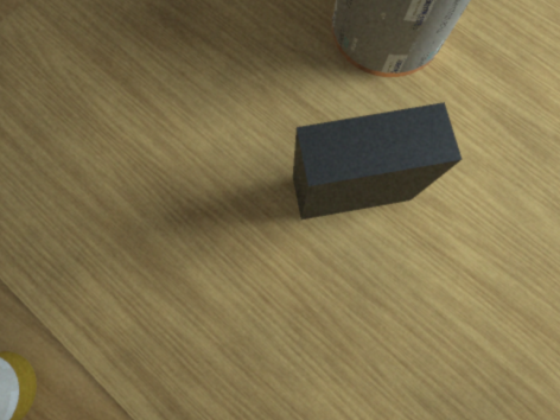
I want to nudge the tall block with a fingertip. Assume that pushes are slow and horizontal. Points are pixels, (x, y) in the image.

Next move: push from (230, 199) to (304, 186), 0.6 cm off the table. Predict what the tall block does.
It slides along with almost no turn.
